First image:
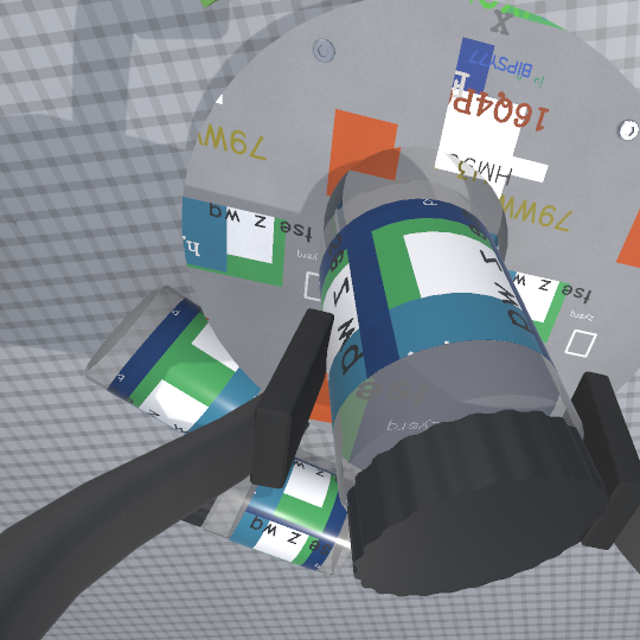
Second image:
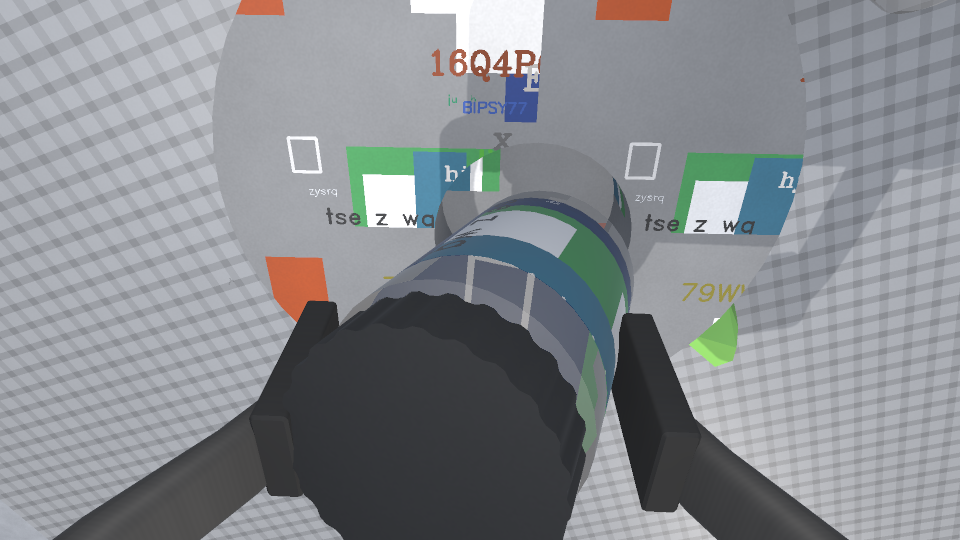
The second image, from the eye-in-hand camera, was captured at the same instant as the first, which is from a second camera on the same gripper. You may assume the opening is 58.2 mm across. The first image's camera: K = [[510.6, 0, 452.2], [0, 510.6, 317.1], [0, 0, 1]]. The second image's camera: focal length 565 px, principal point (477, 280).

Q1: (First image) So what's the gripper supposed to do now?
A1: Tilt the held container's rear end 18 deg left and 10 deg towards the camera, pivoting on its leading end. Then guide it straight in.
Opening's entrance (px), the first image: (415, 240)
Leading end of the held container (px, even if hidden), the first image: (404, 252)
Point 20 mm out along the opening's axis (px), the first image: (409, 269)
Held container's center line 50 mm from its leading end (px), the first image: (443, 391)
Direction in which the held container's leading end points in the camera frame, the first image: [-0.24, -0.70, 0.68]
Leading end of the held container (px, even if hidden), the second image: (544, 276)
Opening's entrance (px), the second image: (532, 238)
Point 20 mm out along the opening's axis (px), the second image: (536, 273)
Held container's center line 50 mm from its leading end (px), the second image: (487, 360)
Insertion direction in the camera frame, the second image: [0.02, -0.53, 0.85]
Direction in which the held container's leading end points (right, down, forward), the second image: [0.33, -0.34, 0.88]
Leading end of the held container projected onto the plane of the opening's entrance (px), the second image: (540, 247)
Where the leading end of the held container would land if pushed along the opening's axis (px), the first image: (409, 230)
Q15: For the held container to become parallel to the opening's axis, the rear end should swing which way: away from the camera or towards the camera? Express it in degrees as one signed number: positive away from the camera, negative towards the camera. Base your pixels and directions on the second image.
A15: +13
